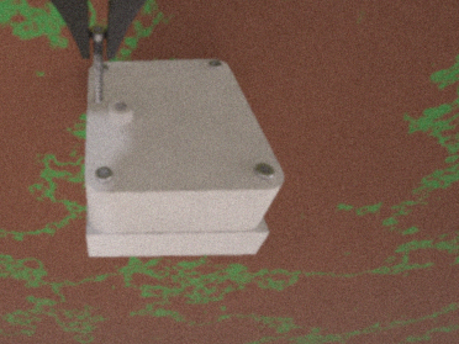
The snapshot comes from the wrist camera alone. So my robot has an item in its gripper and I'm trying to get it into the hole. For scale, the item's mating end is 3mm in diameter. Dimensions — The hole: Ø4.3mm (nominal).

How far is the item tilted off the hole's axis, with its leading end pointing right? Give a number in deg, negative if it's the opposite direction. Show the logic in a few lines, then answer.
Leading end at x=98, y=100
20 mm back along its center line: x=98, y=49
If it were straight, that would be at x=95, y=47
The difference has a component of 2.7 px right
At about 3.52 px/mm, that's 2.7 / 3.52 = 0.8 mm
Its tail end leans asin(0.8 / 20) = 2° that way, so its leading end points left
=> -2
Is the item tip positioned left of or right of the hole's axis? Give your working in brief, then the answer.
Leading end at x=98, y=100, hole at x=120, y=105
Gap along the axis ≈ 1.7 mm
Pushed straight in, it lands at x=98, y=104
Its miss has a component of 22.1 px left
Scale that way ≈ 3.04 px/mm
Offset = 22.1 / 3.04 = 7.3 mm
=> Left
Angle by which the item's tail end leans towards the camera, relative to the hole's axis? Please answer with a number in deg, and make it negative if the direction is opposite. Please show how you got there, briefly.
If it were straight, the item would be seen about 50° from end-on
It's seen about 46° from end-on
Its tail end leans 50 - 46 = 4° closer to the camera, so its leading end points farther from the camera
=> 4
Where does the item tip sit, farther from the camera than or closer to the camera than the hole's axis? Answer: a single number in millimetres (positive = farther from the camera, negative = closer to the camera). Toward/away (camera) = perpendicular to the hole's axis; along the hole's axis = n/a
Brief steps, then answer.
Leading end at x=98, y=100, hole at x=120, y=105
Gap along the axis ≈ 1.7 mm
Pushed straight in, it lands at x=98, y=104
Its miss has a component of 1.5 px farther from the camera
Scale that way ≈ 2.0 px/mm
Offset = 1.5 / 2.0 = 0.8 mm
=> 0.8
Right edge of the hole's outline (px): x=127, y=105
